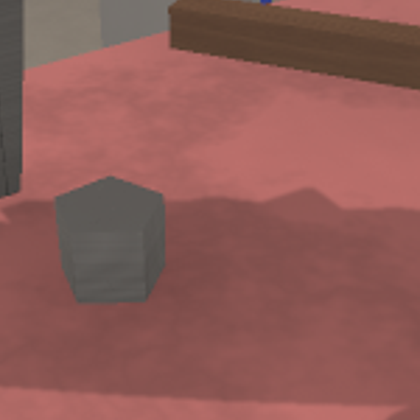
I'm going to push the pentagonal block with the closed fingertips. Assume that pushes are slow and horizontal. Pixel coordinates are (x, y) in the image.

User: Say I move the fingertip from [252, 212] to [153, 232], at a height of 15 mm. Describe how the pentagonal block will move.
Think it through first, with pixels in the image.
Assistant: In the image, it goes mostly left.
The center of mass is at [110, 241].
The push's line passes through the center of mass.
Pushing left, through the center of mass, slides it with almost no turn.
Answer: It slides along with almost no turn.
